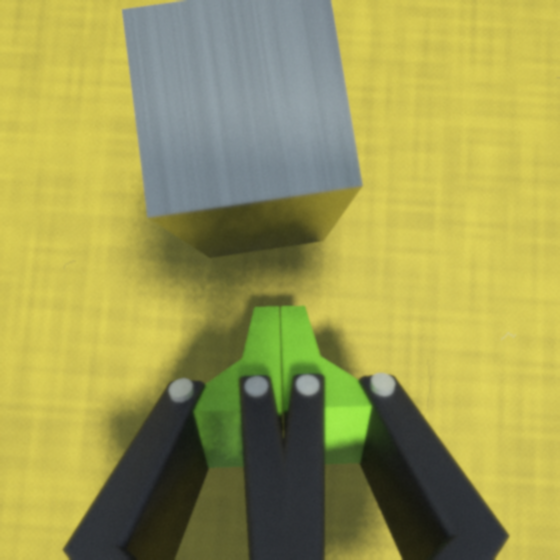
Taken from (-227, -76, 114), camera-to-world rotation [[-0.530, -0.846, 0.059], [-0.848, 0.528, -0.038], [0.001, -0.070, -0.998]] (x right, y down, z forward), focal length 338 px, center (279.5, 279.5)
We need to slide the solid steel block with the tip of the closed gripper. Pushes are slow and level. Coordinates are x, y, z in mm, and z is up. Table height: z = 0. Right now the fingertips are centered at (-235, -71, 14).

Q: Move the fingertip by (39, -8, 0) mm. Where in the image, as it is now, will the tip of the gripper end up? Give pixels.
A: (233, 210)

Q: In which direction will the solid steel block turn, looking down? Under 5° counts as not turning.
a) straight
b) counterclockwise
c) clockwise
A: c
